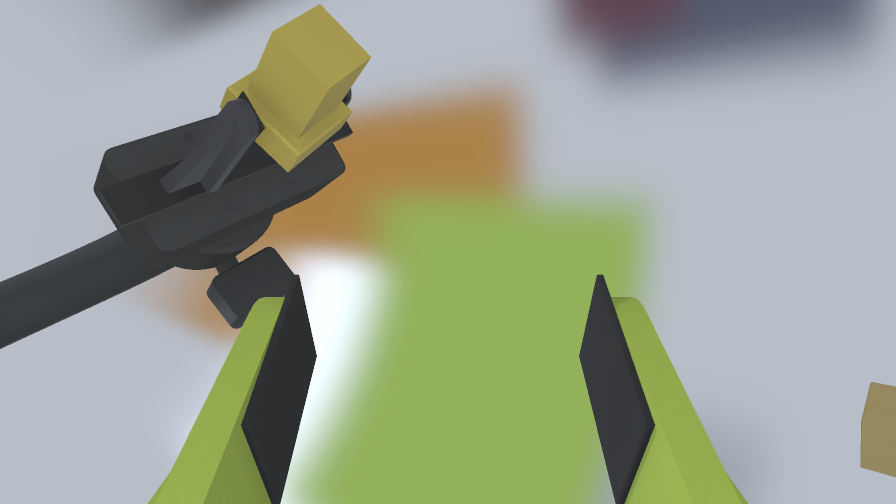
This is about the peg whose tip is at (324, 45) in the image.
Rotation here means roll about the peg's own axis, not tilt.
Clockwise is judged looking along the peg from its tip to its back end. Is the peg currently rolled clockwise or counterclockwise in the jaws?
counterclockwise

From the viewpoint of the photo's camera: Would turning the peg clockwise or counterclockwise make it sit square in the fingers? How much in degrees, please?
clockwise, 15°

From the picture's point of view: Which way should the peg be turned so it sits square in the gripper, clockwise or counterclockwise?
clockwise

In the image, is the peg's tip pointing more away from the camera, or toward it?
toward
